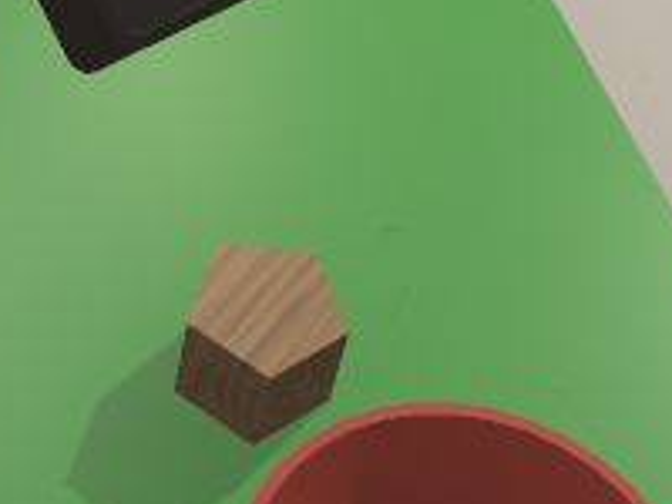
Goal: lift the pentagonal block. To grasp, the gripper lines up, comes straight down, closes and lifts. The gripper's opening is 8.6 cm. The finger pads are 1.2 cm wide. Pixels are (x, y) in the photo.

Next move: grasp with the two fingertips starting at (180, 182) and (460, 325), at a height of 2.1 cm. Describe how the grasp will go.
The fingers miss it, and close on air.
